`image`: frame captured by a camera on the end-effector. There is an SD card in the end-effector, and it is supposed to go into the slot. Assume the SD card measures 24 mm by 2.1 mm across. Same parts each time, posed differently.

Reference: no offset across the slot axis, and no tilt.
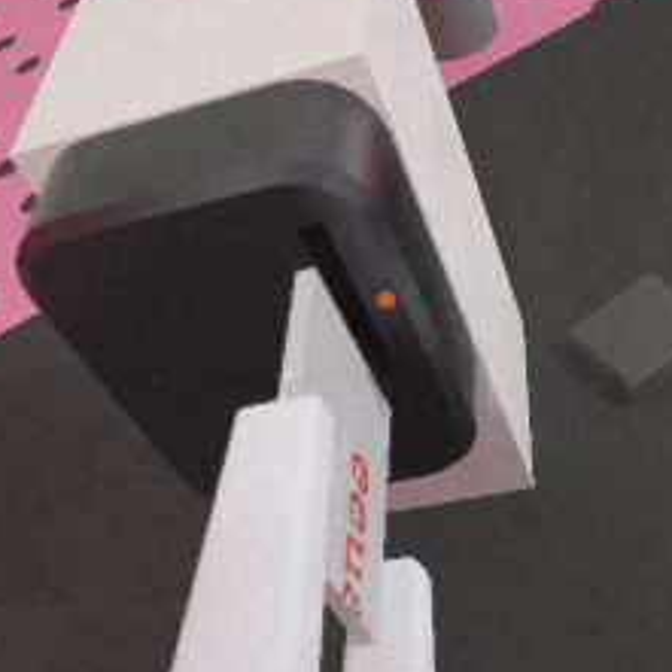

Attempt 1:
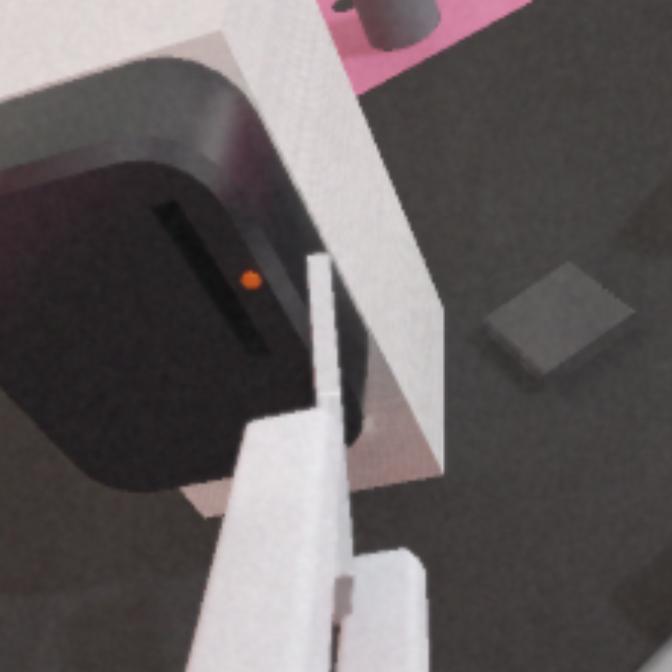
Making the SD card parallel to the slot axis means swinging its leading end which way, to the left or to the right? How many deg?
11° right
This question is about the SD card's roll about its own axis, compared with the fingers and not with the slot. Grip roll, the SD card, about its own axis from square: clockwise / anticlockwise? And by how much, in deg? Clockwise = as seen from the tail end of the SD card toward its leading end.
21° clockwise
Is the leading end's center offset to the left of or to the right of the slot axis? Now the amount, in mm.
11.8 mm right
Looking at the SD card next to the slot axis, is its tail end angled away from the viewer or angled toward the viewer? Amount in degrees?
17° away
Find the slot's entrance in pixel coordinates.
(216,287)
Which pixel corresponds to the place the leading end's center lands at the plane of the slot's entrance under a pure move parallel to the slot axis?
(326,258)
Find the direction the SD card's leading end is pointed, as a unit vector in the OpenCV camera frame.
[-0.10, -0.94, 0.33]

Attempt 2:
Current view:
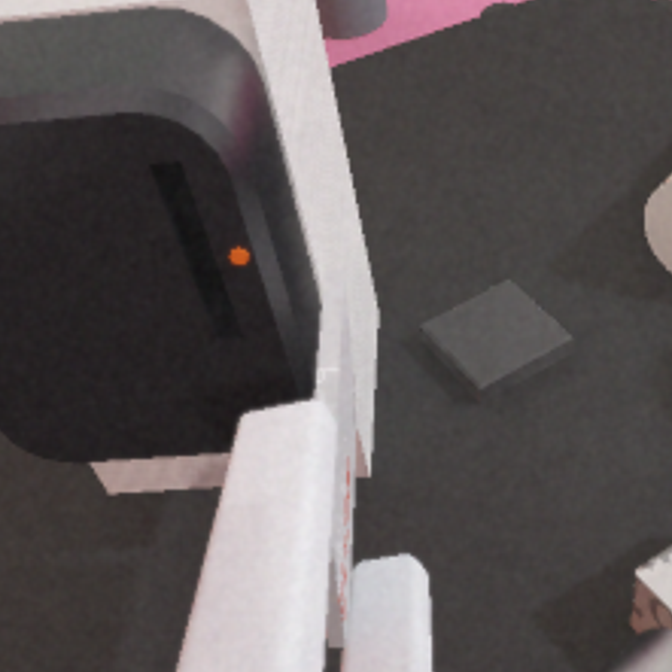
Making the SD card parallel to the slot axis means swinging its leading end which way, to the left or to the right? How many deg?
1° right
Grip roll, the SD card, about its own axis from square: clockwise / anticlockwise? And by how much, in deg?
18° clockwise
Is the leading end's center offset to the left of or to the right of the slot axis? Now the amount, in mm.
17.1 mm right
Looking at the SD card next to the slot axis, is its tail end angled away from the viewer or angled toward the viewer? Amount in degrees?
0°
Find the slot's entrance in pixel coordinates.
(200,258)
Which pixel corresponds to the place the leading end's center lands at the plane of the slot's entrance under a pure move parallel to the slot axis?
(345,314)
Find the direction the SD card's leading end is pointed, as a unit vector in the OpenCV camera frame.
[-0.02, -0.78, 0.63]

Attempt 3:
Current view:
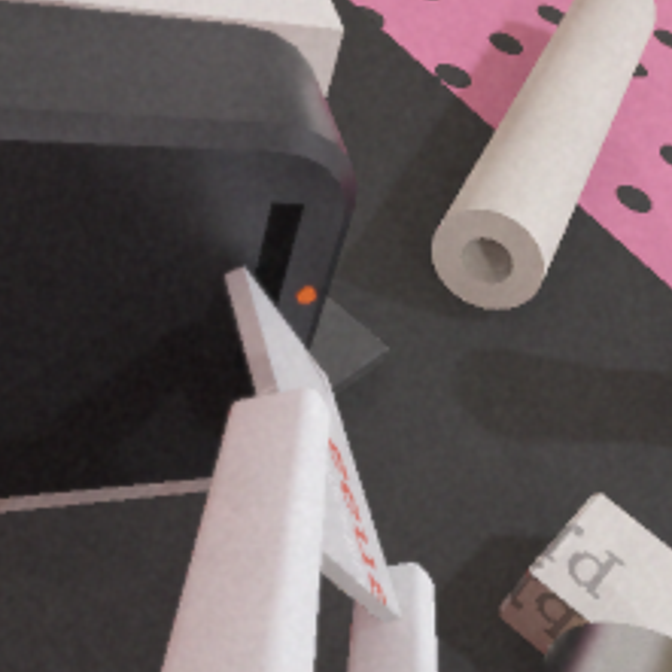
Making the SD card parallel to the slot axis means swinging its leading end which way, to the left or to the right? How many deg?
1° left
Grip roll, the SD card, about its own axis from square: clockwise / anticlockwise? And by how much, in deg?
1° anticlockwise
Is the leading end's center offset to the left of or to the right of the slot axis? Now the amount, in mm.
0.4 mm right
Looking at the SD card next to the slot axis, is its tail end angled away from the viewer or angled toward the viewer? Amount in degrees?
3° away
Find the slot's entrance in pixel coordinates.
(265,294)
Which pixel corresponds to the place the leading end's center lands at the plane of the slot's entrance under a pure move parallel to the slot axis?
(278,322)
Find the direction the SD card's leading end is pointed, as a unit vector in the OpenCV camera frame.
[-0.30, -0.84, 0.46]

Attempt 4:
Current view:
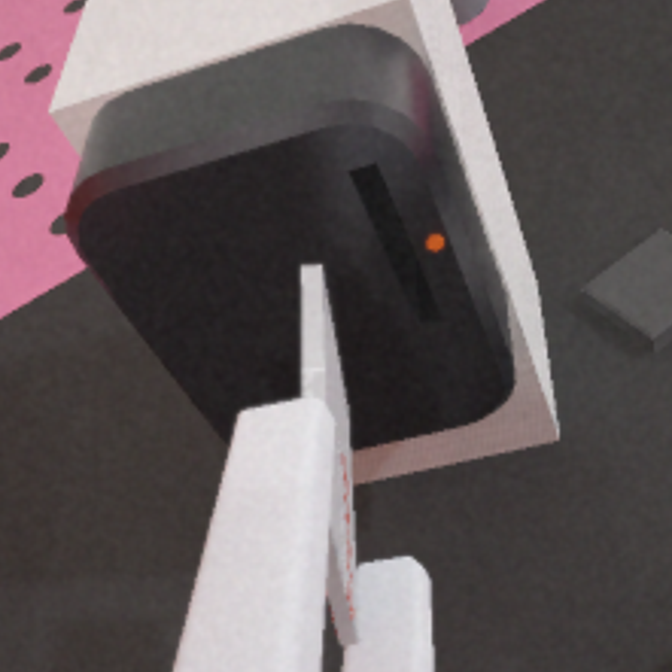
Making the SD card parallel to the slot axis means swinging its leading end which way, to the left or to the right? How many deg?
3° right
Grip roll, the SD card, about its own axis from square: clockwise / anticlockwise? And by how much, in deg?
14° clockwise
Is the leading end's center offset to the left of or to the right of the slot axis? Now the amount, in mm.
8.3 mm left
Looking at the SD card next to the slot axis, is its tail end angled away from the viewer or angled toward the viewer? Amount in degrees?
0°
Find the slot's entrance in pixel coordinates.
(399,251)
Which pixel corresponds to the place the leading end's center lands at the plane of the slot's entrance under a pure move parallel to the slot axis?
(329,270)
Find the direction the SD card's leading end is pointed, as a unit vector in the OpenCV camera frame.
[-0.09, -0.79, 0.61]
